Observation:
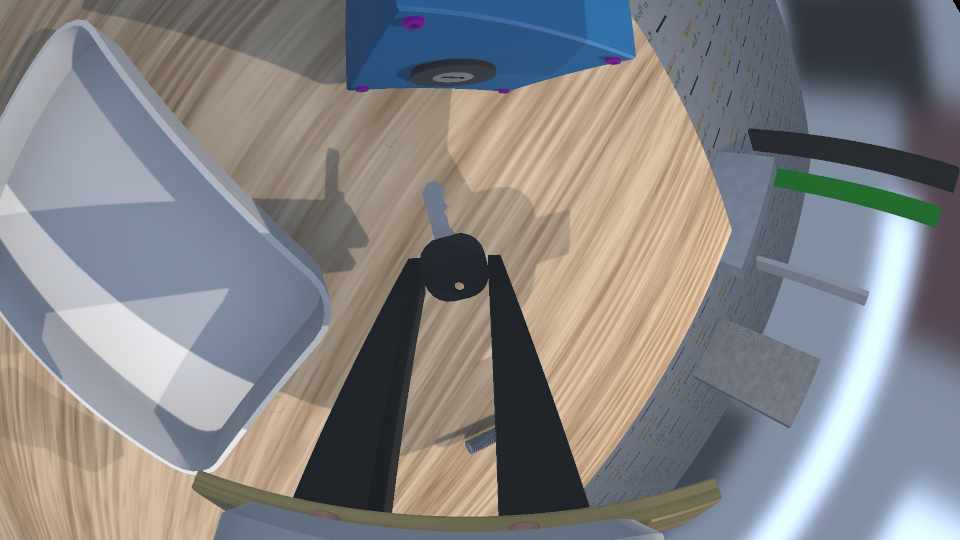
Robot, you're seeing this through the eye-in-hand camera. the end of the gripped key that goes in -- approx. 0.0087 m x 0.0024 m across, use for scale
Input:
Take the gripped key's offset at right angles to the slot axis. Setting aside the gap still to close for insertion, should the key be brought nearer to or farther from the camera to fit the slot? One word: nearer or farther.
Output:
nearer
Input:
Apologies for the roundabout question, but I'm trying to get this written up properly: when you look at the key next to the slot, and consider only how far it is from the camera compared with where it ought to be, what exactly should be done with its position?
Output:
Move it closer to the camera
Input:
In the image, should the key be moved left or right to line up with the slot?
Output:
Right
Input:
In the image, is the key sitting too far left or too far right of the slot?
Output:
Left
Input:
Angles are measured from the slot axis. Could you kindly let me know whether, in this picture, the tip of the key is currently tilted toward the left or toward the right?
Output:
The tip is tilted toward the left.
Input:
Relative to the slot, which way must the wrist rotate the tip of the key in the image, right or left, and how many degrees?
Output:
Right, 11 degrees
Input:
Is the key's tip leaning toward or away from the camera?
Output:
It's leaning away from the camera.
